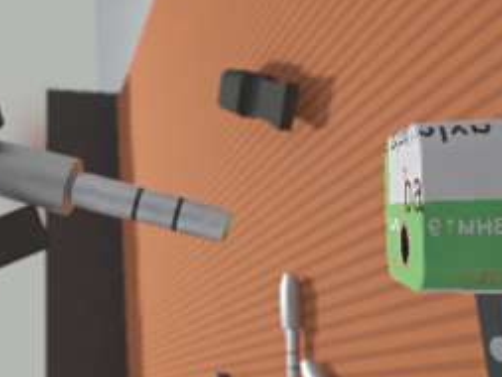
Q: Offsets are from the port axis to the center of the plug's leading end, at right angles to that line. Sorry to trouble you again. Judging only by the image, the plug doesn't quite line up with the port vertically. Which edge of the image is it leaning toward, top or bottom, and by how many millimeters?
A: Top, 3 mm

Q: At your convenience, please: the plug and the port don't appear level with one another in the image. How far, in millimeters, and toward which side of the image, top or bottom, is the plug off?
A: Toward the top, 3 mm

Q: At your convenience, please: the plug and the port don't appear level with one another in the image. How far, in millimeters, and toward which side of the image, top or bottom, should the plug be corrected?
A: Toward the bottom, 3 mm

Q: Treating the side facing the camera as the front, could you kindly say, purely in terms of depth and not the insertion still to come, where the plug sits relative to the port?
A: In front of it

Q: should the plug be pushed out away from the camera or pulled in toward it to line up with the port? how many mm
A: pushed out away from the camera, 3 mm

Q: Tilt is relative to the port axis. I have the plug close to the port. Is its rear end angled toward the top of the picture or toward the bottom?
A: Top

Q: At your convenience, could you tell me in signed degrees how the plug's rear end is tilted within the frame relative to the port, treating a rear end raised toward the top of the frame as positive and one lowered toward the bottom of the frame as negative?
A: +15°

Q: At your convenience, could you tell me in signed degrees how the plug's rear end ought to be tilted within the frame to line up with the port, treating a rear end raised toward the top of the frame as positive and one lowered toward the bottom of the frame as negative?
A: -15°

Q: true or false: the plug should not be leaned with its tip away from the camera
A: true

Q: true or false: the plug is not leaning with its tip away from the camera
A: false

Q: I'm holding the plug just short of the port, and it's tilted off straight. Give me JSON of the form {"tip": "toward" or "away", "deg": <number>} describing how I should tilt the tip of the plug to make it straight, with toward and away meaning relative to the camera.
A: {"tip": "toward", "deg": 5}
